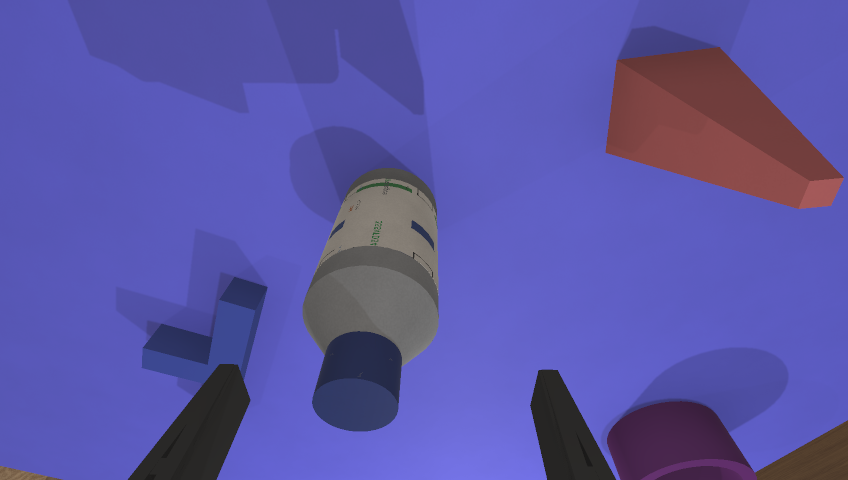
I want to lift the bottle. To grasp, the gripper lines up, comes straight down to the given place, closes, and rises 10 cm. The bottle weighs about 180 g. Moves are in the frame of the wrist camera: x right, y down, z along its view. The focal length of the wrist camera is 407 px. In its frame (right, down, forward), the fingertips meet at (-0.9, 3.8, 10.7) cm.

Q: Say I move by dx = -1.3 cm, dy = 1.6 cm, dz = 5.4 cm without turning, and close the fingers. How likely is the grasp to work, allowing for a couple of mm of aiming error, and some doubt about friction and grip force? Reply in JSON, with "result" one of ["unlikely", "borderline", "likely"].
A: {"result": "borderline"}

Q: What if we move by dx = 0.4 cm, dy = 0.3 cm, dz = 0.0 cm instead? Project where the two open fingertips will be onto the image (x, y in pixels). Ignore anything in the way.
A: (260, 393) and (549, 398)

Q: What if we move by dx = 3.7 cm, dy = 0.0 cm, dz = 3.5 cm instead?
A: (393, 347) and (612, 351)

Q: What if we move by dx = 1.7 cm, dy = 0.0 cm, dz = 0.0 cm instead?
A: (308, 382) and (598, 387)

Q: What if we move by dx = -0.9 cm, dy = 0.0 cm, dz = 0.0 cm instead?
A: (210, 382) and (498, 387)
